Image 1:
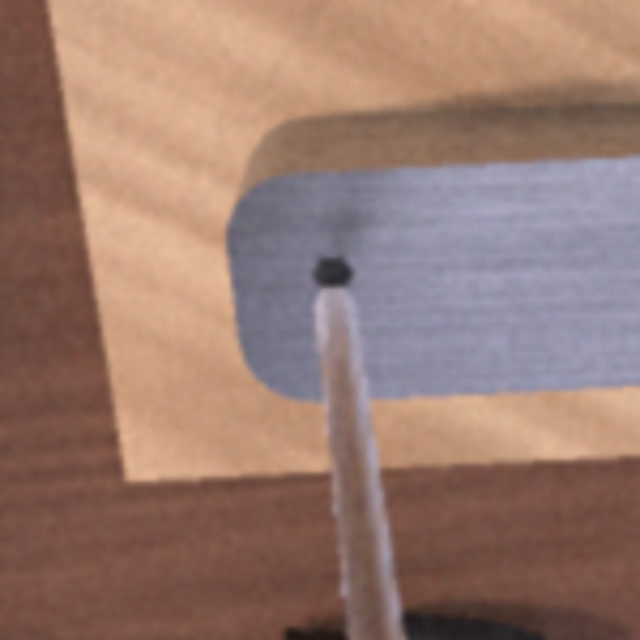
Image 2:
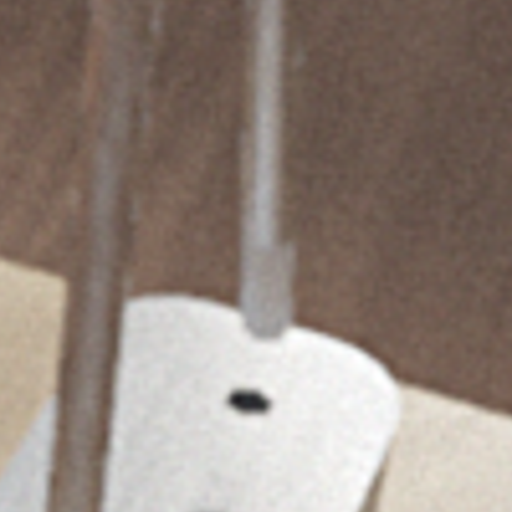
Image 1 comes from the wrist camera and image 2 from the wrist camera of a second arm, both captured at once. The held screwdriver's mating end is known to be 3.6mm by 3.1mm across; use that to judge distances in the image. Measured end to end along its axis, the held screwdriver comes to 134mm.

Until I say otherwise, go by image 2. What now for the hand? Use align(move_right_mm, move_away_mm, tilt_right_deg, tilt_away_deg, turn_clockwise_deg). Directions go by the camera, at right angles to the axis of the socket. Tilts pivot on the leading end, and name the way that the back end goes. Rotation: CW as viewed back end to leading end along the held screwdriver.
align(-0.4, 0.8, 5, 6, -2)
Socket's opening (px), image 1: [333, 274]
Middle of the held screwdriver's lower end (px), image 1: [334, 302]
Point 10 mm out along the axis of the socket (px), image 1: [325, 320]
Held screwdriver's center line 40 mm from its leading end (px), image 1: [367, 562]
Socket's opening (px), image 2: [249, 402]
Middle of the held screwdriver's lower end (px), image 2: [266, 330]
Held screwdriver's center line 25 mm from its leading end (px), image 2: [273, 69]
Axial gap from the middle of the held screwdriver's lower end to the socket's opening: 8 mm
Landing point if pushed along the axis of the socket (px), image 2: [254, 410]
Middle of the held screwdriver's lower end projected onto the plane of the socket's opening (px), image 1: [340, 268]
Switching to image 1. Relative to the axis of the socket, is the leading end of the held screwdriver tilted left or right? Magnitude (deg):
Left, 8°
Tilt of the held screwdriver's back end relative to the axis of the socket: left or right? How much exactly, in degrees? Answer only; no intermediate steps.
Right, 8°
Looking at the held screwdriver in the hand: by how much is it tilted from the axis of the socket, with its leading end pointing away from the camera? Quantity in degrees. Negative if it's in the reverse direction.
-1
